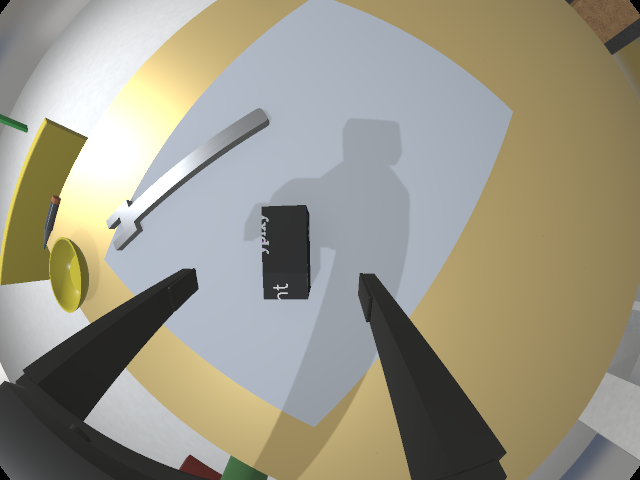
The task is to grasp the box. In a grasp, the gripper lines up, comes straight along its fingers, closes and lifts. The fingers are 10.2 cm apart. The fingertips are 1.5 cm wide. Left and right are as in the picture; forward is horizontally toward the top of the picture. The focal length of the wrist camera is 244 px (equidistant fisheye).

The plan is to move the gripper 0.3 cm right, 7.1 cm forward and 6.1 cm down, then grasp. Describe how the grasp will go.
The fingers miss it, and close on air.

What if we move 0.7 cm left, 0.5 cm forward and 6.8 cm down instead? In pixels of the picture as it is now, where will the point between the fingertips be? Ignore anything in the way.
[280, 264]

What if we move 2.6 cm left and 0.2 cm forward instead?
[231, 277]

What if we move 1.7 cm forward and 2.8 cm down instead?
[280, 253]

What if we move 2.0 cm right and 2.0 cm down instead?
[308, 278]
